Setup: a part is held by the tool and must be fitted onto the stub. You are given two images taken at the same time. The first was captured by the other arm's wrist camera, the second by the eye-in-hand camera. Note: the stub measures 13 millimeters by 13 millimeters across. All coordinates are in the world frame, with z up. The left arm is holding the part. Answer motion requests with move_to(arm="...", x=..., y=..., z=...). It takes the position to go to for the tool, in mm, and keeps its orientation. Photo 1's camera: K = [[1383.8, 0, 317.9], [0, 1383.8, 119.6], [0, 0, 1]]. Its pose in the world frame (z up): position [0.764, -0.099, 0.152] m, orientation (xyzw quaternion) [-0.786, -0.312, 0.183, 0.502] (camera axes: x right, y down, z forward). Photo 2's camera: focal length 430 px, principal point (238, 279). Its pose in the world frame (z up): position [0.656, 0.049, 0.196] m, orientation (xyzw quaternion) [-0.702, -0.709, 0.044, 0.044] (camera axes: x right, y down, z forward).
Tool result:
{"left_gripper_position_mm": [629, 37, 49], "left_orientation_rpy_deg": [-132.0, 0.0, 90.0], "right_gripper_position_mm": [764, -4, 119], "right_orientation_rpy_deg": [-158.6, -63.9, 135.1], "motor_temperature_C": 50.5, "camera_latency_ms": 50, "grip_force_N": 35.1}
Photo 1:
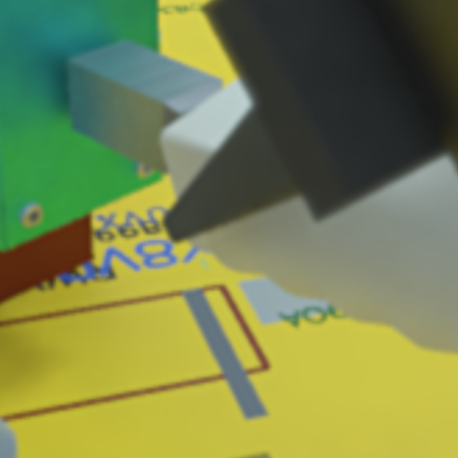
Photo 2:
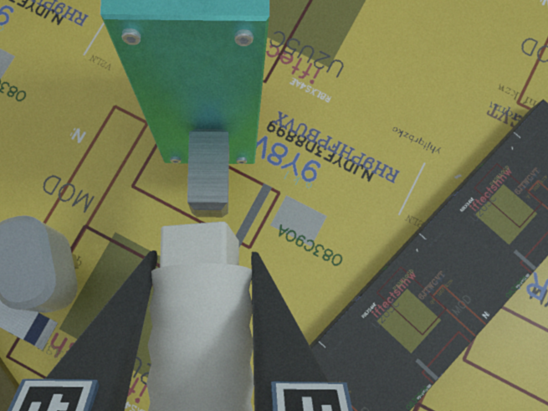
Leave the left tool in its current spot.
move_to(arm="left", x=629, y=37, z=49)
